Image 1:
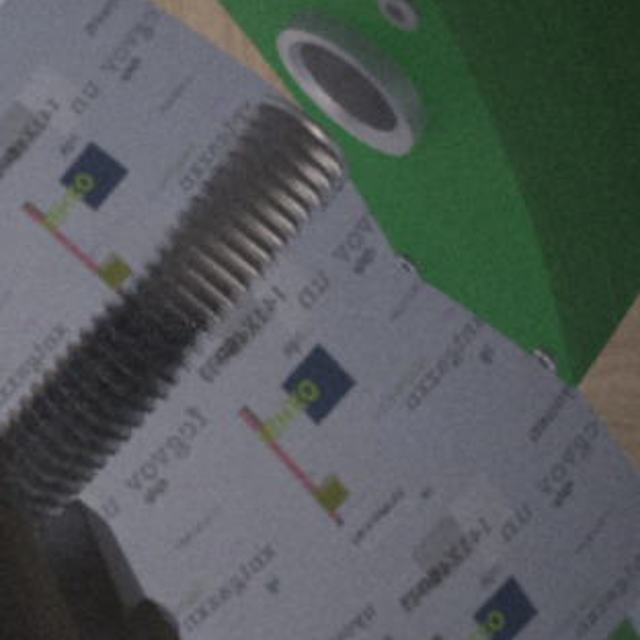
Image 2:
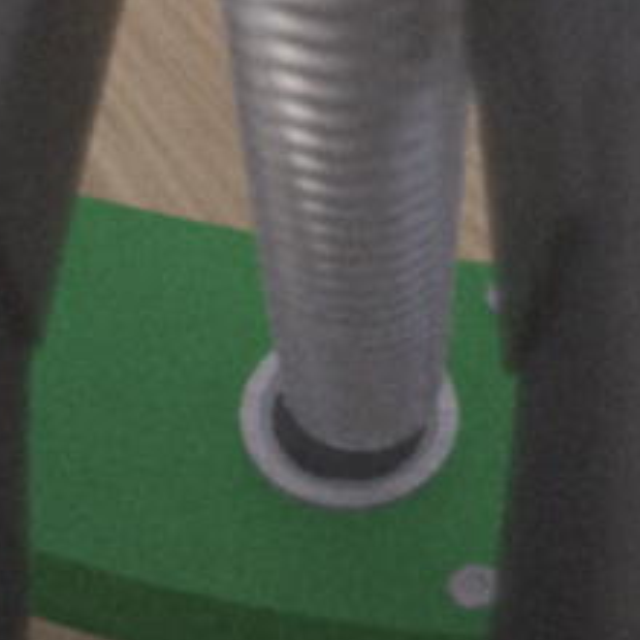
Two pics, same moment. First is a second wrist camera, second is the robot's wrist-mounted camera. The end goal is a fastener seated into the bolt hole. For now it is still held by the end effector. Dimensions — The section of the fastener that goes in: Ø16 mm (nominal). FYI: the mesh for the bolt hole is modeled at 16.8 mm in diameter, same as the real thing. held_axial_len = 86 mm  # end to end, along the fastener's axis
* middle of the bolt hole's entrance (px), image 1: (344, 93)
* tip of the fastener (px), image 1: (305, 132)
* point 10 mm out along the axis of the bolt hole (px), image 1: (304, 145)
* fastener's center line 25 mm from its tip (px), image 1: (197, 274)
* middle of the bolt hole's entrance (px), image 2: (349, 412)
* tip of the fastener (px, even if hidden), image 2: (363, 387)
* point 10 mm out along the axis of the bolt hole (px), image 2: (351, 380)
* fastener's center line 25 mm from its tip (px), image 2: (359, 276)
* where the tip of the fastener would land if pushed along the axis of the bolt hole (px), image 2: (360, 415)
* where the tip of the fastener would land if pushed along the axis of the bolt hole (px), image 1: (340, 87)
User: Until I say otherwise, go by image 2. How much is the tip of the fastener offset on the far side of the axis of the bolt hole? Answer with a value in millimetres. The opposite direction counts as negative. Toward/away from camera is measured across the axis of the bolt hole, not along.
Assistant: -0.3
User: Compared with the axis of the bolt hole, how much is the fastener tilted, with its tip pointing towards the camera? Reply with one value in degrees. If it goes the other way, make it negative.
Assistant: 0.8
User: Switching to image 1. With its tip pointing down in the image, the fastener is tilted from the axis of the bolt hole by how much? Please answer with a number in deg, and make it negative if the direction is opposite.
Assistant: -1.7
